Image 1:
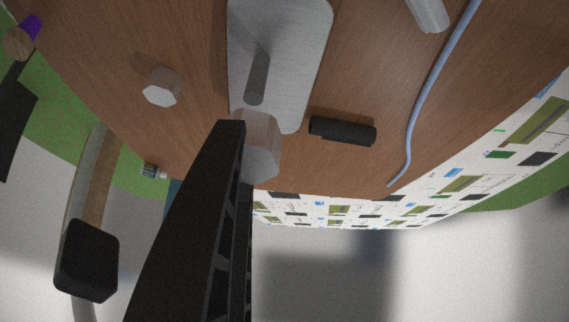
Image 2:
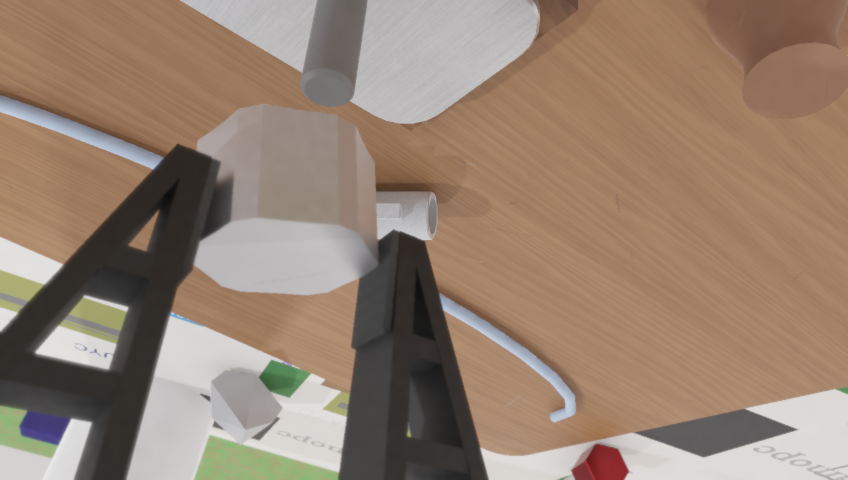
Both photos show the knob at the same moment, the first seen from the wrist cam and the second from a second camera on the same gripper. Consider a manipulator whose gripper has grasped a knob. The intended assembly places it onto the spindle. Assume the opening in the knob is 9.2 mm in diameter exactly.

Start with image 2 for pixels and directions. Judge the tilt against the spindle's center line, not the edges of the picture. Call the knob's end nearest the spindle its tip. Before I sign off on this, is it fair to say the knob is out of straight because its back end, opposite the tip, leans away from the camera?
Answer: Yes
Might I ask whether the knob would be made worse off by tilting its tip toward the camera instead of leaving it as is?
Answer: Yes
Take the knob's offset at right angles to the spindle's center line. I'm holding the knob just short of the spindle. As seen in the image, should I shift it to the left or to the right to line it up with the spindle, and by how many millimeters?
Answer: To the right, 4.0 mm
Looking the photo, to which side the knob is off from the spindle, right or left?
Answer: Left
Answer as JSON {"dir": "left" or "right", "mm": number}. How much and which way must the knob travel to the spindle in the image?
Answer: {"dir": "right", "mm": 4.0}
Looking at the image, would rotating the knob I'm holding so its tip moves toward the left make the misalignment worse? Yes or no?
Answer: Yes
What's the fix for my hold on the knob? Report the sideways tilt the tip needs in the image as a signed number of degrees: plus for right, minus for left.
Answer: 8°
